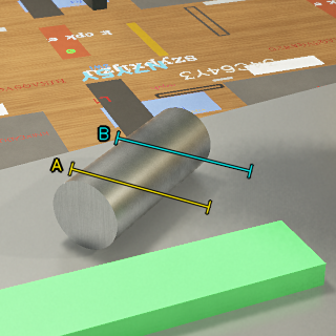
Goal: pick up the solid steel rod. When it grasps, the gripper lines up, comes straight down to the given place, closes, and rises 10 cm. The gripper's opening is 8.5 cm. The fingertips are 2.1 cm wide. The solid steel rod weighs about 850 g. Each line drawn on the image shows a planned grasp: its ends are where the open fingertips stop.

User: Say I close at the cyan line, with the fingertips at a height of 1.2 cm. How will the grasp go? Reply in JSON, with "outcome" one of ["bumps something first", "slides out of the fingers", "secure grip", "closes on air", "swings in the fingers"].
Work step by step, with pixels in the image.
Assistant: Open fingertips: (117, 137) and (250, 171)
Way in: clear.
The fingers overlap it by 2.6 cm from their tips.
Width at the pads: 3.8 cm
Once gripped, the pads press on it head-on.
Weight: about 850 g
Center of mass: (136, 174), 4.4 cm horizontally from the middle of where it's gripped
That's more twist than the pads can resist.
Answer: {"outcome": "swings in the fingers"}
